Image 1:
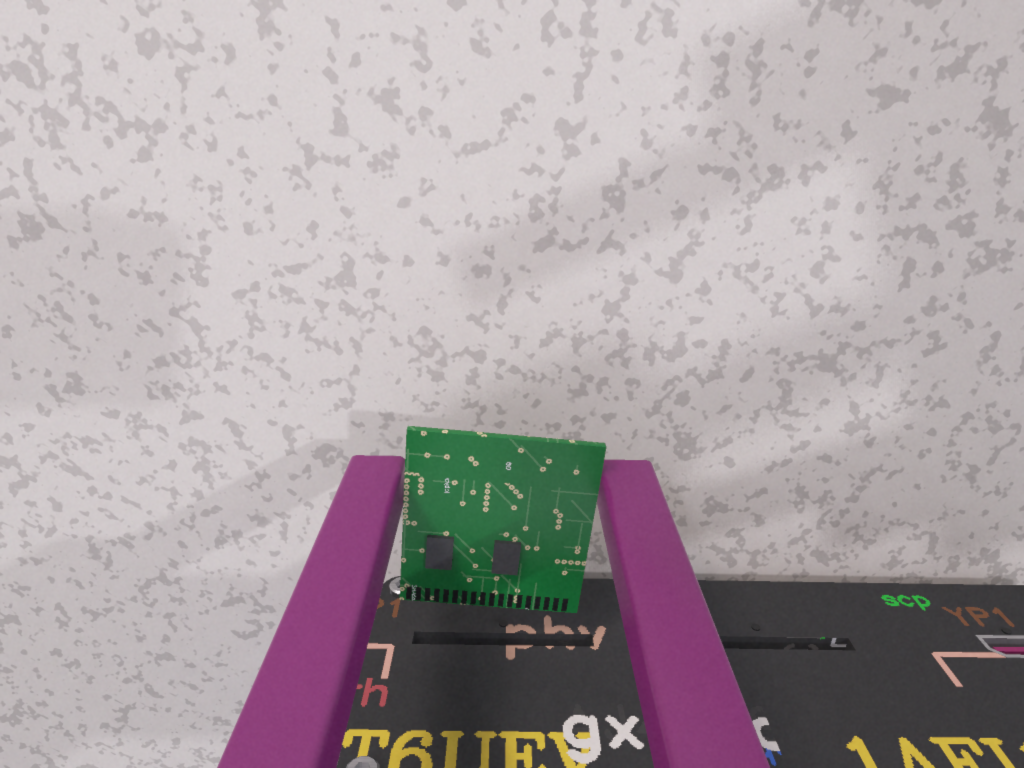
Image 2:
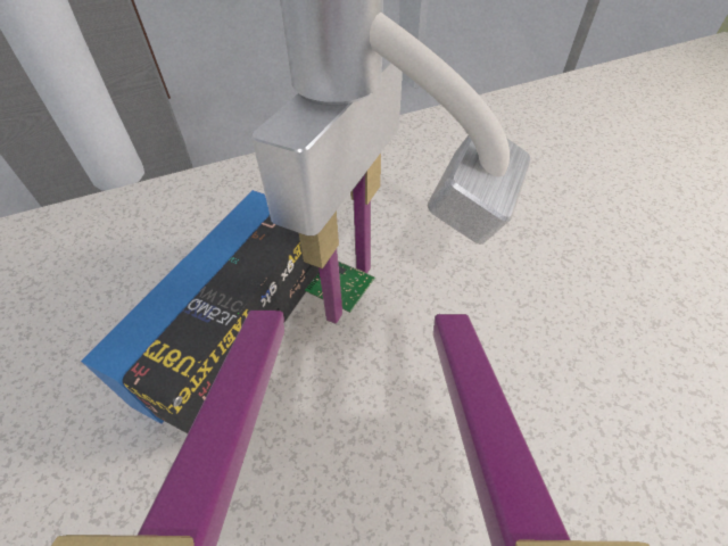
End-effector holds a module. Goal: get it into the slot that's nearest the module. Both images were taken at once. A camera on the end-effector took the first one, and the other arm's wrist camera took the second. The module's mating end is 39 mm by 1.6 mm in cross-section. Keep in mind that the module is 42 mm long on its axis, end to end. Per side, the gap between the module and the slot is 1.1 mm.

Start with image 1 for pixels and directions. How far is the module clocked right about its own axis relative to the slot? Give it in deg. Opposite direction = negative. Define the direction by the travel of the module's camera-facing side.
0
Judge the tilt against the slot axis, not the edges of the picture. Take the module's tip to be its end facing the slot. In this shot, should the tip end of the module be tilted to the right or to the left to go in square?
It should be tilted to the right.
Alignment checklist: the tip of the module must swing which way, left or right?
right
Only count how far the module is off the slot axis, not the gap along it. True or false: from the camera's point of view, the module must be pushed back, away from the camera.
True
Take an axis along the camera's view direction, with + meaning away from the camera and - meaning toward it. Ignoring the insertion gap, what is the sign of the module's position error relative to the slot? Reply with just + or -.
-
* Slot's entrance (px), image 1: [503, 639]
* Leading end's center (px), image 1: [488, 604]
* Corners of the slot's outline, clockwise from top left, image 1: [413, 631], [592, 634], [594, 646], [411, 643]
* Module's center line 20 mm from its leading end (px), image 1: [496, 529]
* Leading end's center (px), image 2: [318, 274]
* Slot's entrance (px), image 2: [304, 273]
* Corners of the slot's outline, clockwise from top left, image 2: [317, 255], [317, 258], [291, 293], [291, 290]
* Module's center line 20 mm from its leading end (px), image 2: [339, 283]
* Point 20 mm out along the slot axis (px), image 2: [326, 281]
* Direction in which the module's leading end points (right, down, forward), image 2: [-0.87, -0.38, 0.33]
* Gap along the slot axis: 11.0 mm
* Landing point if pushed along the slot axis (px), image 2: [306, 269]
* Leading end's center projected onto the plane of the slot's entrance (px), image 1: [488, 642]
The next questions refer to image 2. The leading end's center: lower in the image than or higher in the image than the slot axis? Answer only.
Higher
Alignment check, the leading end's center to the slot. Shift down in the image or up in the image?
Down
